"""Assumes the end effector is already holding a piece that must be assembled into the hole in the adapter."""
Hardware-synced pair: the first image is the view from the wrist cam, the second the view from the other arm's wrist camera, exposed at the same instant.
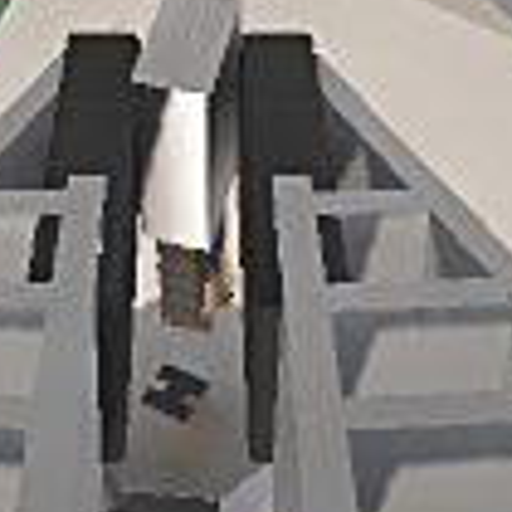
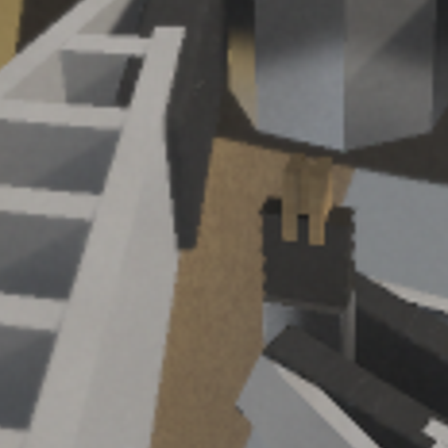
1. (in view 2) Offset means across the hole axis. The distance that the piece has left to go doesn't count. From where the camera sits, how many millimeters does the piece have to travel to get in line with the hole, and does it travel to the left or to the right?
4 mm, to the right

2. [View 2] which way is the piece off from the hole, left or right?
left

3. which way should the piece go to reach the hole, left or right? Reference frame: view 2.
right
